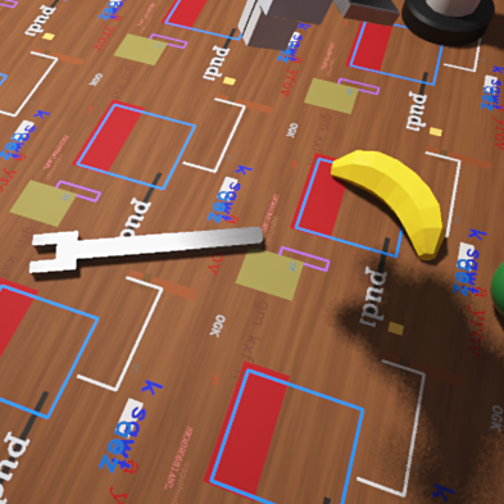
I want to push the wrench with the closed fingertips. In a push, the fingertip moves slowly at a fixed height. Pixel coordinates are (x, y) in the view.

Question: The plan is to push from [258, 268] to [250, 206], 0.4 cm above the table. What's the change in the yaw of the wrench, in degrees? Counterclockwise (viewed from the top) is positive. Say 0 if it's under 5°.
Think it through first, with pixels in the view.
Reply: In the view, it goes mostly up.
The center of mass is at [138, 247].
The push's line passes right of the center of mass.
Pushing up, right of the center of mass, turns it counterclockwise.
Answer: 20
